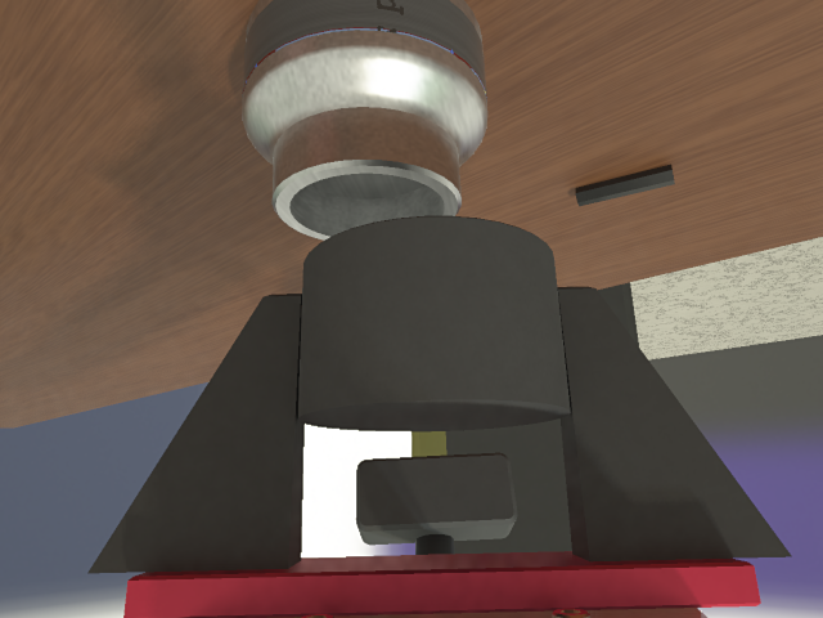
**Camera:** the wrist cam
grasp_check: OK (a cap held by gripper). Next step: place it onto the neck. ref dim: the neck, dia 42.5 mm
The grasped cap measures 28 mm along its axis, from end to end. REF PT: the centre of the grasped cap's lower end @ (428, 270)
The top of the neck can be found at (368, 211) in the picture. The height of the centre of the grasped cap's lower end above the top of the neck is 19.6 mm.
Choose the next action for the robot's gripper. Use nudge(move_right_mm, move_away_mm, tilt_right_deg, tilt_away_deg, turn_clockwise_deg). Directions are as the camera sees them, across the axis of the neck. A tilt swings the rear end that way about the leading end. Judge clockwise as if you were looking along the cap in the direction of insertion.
nudge(-12.2, 14.4, 1, 2, 0)

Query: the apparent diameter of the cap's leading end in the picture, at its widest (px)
250

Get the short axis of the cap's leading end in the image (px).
92

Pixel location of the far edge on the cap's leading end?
(423, 307)

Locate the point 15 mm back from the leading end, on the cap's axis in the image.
(430, 346)

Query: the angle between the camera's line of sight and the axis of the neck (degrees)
65

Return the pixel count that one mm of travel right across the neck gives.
4.4

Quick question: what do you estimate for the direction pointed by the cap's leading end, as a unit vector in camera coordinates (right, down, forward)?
[-0.02, -0.95, 0.30]

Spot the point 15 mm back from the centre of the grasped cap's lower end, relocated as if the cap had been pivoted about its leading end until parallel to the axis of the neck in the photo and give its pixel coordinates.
(431, 346)

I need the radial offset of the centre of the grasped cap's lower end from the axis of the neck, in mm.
18.9
